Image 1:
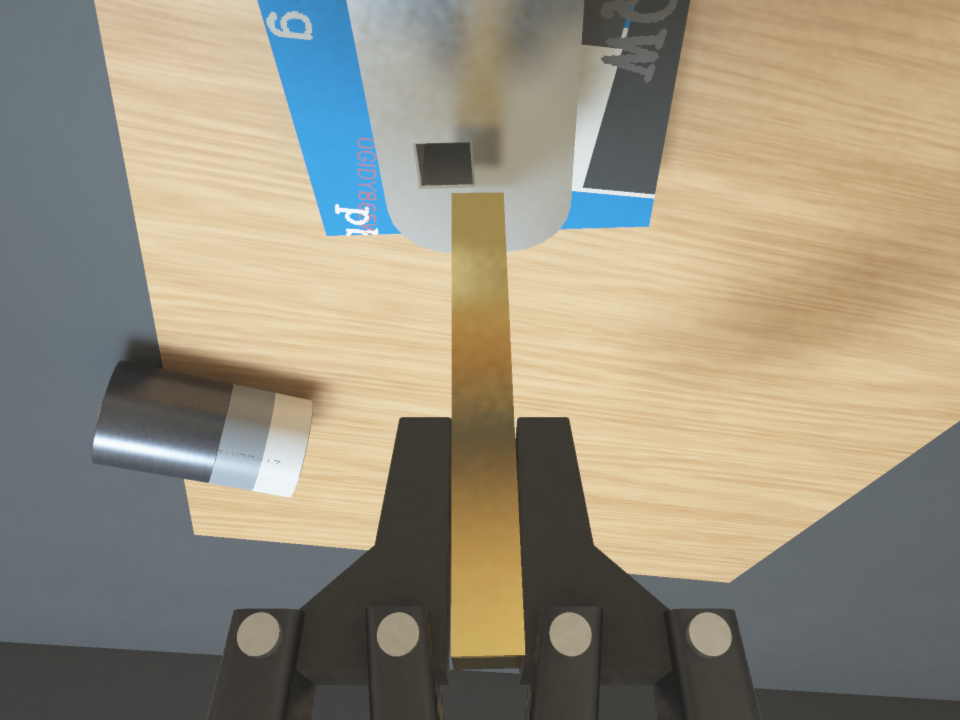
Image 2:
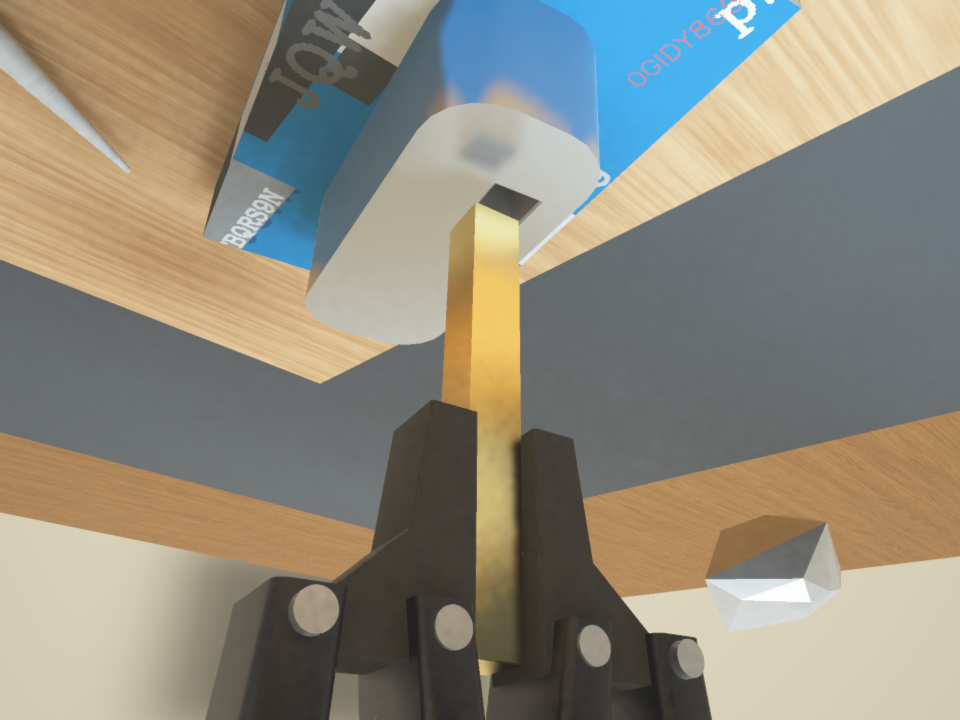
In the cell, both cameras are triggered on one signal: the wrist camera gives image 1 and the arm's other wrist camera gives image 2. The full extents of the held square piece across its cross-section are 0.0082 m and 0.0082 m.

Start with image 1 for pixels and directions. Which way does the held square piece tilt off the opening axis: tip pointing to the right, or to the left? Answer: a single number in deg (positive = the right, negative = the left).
-1.7

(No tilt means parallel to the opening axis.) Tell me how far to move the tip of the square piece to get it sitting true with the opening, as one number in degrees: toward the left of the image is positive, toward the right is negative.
-1.7°

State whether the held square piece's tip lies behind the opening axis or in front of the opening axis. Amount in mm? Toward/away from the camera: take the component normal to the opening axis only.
Behind, 2.1 mm

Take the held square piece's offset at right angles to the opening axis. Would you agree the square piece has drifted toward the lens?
No

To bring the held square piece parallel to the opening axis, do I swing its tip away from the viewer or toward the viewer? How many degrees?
Away, 4.9°

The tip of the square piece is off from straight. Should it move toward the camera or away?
away

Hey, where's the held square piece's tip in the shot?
[477, 209]

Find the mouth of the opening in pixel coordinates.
[444, 166]

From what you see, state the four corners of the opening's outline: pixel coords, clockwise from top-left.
[415, 145], [469, 143], [472, 185], [421, 187]

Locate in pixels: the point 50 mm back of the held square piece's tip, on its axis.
[484, 506]

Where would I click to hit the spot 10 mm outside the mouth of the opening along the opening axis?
[442, 208]

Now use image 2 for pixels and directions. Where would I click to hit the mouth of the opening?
[505, 207]

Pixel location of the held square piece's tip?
[484, 225]

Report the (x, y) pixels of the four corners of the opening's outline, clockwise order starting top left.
[496, 184], [539, 202], [513, 228], [471, 212]

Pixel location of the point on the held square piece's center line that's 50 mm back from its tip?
[478, 513]

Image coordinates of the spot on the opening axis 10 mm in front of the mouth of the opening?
[503, 254]

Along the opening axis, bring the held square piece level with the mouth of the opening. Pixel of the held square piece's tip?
[485, 188]

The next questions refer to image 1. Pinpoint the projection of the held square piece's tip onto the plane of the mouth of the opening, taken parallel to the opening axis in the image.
[478, 177]

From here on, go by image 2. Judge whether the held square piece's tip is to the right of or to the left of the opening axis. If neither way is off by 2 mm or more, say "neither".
Left

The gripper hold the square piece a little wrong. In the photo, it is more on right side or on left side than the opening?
Left side
